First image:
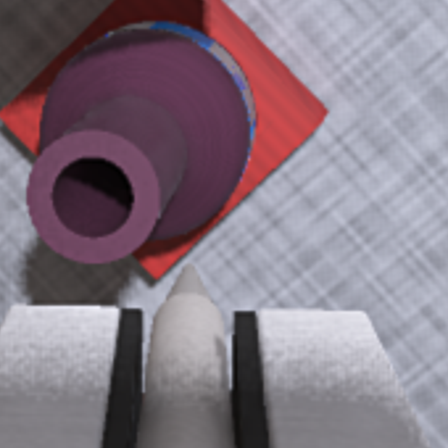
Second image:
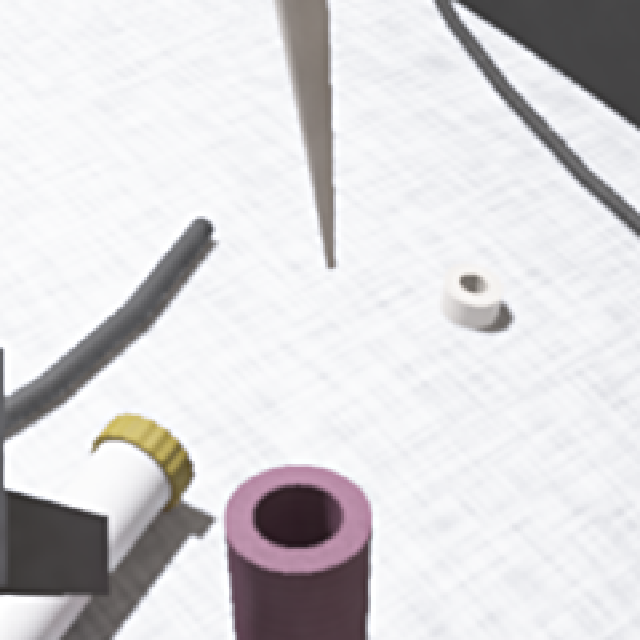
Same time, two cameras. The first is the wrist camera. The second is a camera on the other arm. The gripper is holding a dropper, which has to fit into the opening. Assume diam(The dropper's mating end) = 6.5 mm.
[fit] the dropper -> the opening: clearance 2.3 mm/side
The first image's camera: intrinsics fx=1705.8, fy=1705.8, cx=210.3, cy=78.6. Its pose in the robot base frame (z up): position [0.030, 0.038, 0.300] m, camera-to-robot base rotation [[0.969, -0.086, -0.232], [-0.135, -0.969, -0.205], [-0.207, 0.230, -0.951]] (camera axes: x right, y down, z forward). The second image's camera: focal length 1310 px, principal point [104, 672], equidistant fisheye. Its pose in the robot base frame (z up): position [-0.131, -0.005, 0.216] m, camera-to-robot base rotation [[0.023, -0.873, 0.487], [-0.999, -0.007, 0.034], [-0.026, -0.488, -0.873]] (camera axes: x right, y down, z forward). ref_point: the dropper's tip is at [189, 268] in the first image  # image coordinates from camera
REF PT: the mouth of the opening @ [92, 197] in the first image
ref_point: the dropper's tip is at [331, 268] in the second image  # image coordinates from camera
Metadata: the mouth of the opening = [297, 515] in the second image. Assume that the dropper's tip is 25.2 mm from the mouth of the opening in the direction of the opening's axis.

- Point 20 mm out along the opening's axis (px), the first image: [68, 226]
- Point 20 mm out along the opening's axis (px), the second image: [293, 387]
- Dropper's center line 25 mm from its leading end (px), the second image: [308, 65]
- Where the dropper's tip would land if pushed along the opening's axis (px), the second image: [333, 430]
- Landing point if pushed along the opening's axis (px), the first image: [206, 226]
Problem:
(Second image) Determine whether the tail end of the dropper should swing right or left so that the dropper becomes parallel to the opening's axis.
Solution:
Right
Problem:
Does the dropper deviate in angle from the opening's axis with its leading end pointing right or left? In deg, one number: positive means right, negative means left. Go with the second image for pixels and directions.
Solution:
+4
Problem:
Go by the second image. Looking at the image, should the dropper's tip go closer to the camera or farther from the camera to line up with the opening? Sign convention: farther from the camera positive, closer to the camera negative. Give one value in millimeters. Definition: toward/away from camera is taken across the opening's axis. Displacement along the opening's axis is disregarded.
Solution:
-15.0
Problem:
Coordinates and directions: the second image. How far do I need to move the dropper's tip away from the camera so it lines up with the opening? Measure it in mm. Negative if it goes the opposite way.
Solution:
-15.0
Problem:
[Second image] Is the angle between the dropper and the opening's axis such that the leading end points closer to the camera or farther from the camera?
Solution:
Closer
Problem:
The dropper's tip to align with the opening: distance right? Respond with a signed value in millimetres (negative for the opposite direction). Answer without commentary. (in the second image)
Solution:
-4.7
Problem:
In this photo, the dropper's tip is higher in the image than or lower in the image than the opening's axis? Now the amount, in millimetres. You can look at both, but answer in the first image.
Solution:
Lower, 3.8 mm
